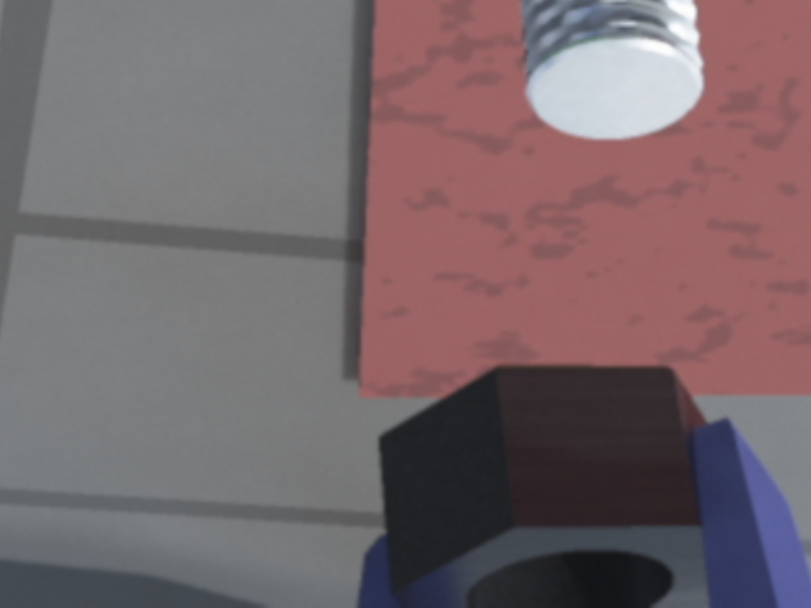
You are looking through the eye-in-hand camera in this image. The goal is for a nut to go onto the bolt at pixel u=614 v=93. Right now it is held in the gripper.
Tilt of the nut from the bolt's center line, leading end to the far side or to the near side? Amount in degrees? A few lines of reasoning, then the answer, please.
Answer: If it were straight, the nut would be seen about 64° from end-on
It's seen about 66° from end-on
Its rear end leans 66 - 64 = 2° to the far side, so its leading end points to the near side
=> near side, 2°
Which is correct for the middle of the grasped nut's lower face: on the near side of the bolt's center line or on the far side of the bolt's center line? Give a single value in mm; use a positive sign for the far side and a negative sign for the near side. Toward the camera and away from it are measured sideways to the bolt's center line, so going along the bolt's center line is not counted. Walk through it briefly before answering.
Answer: Leading end at (549, 431), bolt at (614, 93)
Gap along the axis ≈ 15.2 mm
Pushed straight on, it lands at (532, 179)
Its miss has a component of 80.5 px to the far side
Scale that way ≈ 9.69 px/mm
Offset = 80.5 / 9.69 = 8.3 mm
=> 8.3
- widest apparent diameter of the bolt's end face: 175 px
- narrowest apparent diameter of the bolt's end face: 96 px
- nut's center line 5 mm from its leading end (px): (560, 524)
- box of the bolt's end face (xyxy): [527, 43, 702, 141]
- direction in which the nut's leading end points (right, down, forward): [-0.08, -0.74, 0.66]
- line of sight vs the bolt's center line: 57°
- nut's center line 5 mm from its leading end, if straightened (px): (555, 523)
